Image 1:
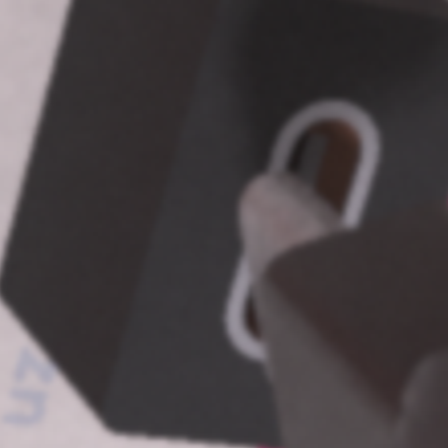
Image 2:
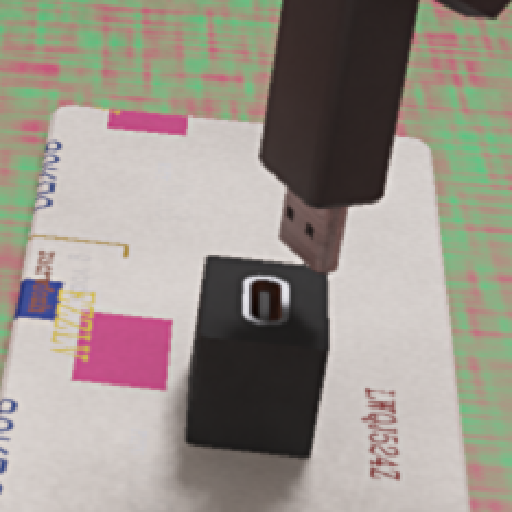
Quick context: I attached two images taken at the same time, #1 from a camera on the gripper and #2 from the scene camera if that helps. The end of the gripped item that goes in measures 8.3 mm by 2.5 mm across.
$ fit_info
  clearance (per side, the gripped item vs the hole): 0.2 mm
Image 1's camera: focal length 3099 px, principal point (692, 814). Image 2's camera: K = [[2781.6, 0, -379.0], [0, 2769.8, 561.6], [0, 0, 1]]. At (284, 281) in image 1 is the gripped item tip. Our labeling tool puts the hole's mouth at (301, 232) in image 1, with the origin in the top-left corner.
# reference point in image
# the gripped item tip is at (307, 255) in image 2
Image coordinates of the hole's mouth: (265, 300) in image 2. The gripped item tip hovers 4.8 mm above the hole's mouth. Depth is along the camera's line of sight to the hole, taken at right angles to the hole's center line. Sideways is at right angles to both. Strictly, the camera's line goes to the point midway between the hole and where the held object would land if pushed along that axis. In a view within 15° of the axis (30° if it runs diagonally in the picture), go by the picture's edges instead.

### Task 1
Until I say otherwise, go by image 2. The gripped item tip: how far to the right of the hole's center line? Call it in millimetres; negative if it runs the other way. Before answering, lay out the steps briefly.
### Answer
Tip at (307, 255), hole at (265, 300)
Gap along the axis ≈ 4.8 mm
Pushed straight in, it lands at (299, 303)
Its miss has a component of 33.3 px to the right
Scale that way ≈ 11.57 px/mm
Offset = 33.3 / 11.57 = 2.9 mm
Answer: 2.9
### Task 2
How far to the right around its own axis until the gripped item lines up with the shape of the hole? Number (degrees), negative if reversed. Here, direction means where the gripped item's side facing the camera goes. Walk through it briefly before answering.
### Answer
Across its tip, its midline runs from (294, 256) to (320, 253)
Matched to the hole, that would run from (292, 253) to (321, 256)
So it's rolled about 27° to the right
Answer: -27
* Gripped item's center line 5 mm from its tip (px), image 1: (347, 345)
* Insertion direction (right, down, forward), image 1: [-0.50, -0.54, 0.68]
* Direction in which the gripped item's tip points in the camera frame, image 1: [-0.50, -0.54, 0.68]
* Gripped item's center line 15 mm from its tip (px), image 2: (333, 95)
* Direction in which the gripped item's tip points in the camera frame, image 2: [-0.02, 0.85, 0.53]
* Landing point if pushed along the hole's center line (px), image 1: (227, 223)
